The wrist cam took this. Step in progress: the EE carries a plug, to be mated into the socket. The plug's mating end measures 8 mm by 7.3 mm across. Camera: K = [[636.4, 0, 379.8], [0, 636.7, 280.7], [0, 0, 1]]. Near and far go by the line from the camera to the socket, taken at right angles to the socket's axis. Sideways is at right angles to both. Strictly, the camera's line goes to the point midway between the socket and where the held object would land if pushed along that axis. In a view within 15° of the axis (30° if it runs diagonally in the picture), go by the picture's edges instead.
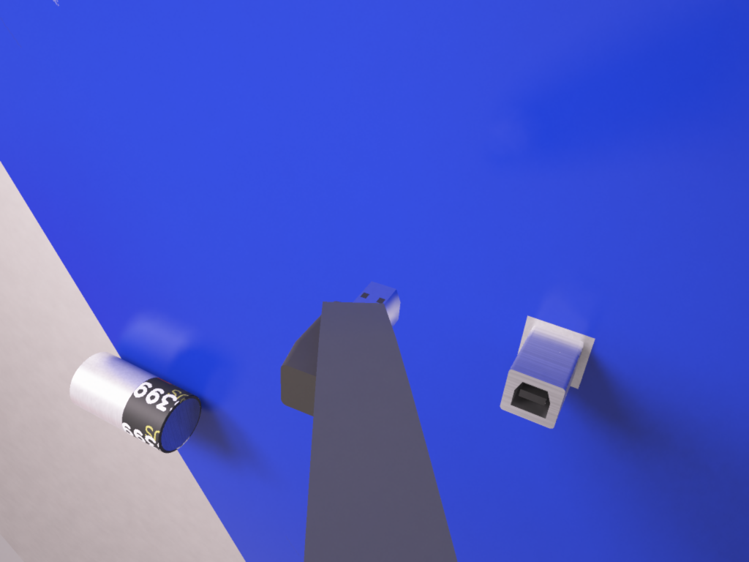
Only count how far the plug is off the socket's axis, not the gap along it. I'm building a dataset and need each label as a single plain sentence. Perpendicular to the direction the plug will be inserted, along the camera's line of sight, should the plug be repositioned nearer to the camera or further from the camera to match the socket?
It should be repositioned further from the camera.
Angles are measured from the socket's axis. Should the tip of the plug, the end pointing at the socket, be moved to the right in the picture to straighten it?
Yes
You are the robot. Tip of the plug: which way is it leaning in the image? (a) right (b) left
b
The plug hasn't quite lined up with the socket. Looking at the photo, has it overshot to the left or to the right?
It has overshot to the left.
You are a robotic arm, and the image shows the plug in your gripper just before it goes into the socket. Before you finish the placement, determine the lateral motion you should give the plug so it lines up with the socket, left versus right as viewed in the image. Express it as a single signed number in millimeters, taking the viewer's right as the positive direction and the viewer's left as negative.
+39.4 mm
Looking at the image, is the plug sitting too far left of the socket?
Yes
